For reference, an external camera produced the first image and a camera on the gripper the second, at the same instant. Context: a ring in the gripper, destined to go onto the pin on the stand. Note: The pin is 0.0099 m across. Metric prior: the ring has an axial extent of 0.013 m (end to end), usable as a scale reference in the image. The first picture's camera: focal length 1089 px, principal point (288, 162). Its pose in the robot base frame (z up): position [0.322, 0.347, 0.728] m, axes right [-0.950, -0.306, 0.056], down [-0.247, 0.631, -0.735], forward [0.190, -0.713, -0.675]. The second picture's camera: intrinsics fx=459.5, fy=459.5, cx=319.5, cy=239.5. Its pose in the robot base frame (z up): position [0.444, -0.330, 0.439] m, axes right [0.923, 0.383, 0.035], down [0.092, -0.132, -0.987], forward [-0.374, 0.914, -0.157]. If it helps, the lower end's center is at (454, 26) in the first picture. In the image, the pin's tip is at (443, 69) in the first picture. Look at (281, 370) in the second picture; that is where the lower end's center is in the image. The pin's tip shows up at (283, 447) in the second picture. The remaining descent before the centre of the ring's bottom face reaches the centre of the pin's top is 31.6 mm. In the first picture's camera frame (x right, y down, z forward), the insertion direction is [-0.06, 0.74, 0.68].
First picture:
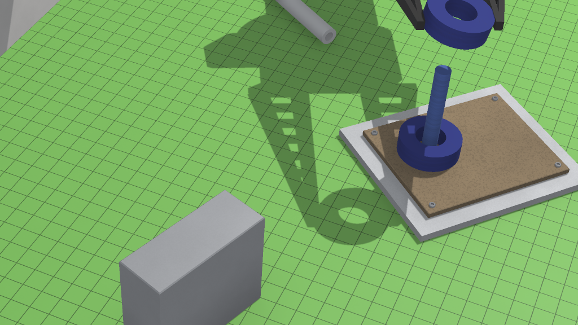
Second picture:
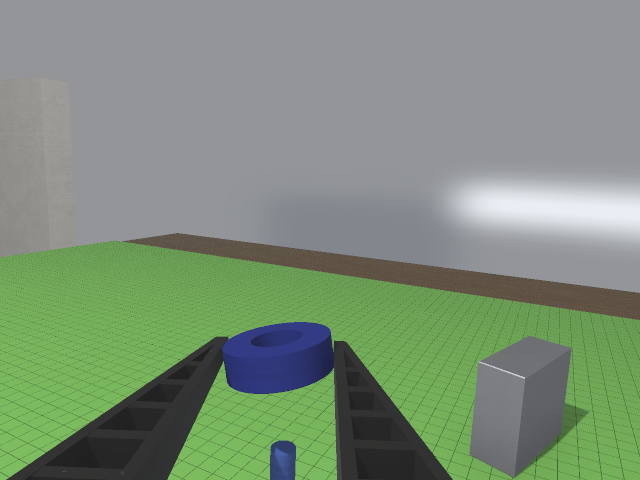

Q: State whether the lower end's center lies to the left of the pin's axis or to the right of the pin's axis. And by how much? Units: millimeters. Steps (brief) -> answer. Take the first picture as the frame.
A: Lower end at (454, 26), pin at (443, 69)
Gap along the axis ≈ 31.6 mm
Pushed straight on, it lands at (445, 69)
Its miss has a component of 2.3 px to the right
Scale that way ≈ 1.68 px/mm
Offset = 2.3 / 1.68 = 1.4 mm
Final answer: 1.4 mm right
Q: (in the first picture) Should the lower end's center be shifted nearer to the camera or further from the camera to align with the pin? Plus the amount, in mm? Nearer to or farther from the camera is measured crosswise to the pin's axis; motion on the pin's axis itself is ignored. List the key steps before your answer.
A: The first picture: lower end at (454, 26), pin at (443, 69)
The second picture: lower end at (281, 370), pin at (283, 447)
Let g be the gap along the axis, d the offset away from the first picture's camera, and s the offset to the right in the first picture
s ≈ 1.4 mm
In the first picture it looks 25.6 mm out along the axis: 0.8 g + 0.6 d = 25.6
In the second picture it looks 26.4 mm out along the axis: 0.83 g - 0.51 d + 0.2 s = 26.4
Solving: g = 31.7 mm, d = 0.4 mm
Final answer: 0.4 mm nearer
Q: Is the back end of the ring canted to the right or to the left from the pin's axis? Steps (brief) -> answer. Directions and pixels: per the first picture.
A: Lower end at (454, 26)
10 mm back along its center line: (459, 13)
If it were straight, that would be at (456, 12)
The difference has a component of 3.0 px to the right
At about 1.75 px/mm, that's 3.0 / 1.75 = 1.7 mm
Its back end leans asin(1.7 / 10) = 10° that way, so its lower end points to the left
Final answer: Right
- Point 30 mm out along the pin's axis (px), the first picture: (451, 29)
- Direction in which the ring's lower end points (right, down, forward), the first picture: [-0.22, 0.68, 0.70]
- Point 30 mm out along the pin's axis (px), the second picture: (285, 374)
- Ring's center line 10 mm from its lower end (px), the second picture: (277, 344)
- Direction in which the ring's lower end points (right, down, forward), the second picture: [0.12, 0.99, 0.09]
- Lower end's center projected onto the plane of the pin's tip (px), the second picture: (279, 447)
